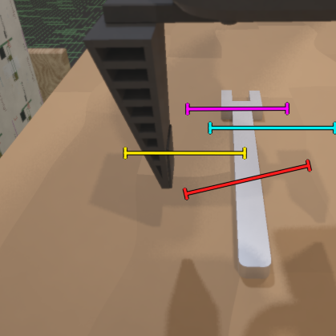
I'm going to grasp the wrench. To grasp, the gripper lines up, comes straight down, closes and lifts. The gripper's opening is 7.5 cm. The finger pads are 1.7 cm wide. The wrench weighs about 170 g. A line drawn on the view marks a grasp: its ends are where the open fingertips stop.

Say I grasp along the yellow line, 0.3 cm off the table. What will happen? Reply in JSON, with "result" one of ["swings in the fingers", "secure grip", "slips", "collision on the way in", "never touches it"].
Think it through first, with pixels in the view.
Open fingertips: (125, 153) and (244, 153)
Way in: a finger hits the wrench at (246, 155).
Answer: {"result": "collision on the way in"}
